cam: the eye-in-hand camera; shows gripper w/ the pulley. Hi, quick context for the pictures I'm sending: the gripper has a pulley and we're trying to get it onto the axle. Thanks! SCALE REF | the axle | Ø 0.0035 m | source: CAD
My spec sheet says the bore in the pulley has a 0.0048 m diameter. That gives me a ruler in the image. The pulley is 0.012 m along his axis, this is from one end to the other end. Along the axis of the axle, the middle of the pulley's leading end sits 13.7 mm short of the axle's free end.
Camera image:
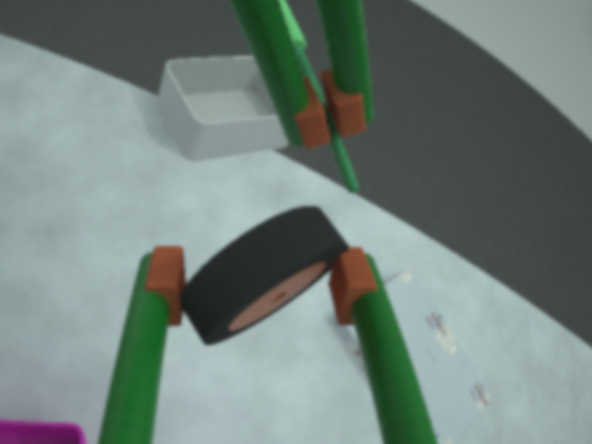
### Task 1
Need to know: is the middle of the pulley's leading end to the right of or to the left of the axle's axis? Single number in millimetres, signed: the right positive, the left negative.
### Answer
-31
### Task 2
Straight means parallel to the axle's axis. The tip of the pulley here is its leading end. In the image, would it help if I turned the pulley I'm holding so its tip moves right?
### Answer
Yes
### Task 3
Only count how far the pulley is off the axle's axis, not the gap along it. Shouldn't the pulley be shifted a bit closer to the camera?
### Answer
No
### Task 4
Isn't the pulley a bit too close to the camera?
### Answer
Yes
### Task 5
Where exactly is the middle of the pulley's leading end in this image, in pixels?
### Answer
x=251, y=258
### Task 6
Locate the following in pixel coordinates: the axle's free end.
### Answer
x=354, y=191
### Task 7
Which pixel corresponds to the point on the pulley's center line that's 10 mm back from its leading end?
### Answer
x=273, y=290
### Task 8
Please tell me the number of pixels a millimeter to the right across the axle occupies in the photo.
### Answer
3.5
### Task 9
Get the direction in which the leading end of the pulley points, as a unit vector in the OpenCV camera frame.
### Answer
[-0.53, -0.80, 0.27]
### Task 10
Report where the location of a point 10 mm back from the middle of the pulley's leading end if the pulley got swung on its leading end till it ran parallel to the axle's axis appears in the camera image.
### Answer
x=260, y=295
